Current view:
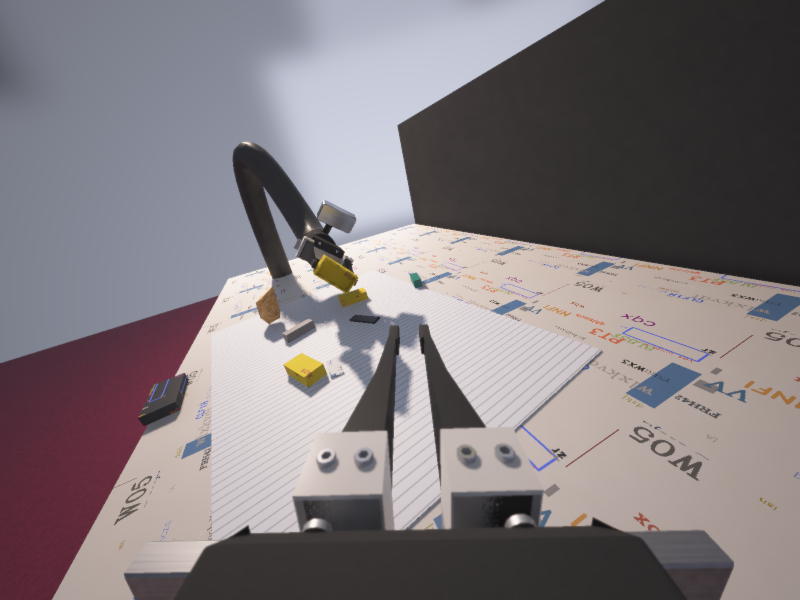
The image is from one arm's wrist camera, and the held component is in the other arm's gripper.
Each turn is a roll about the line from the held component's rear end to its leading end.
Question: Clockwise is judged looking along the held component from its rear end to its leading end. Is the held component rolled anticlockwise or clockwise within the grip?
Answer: Anticlockwise

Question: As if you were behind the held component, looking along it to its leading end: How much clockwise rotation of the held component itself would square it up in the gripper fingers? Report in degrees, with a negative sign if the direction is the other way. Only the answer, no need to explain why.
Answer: 8

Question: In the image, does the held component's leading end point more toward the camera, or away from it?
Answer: Toward

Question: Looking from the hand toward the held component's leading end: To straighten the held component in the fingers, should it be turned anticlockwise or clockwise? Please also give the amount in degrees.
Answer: Clockwise, 8°
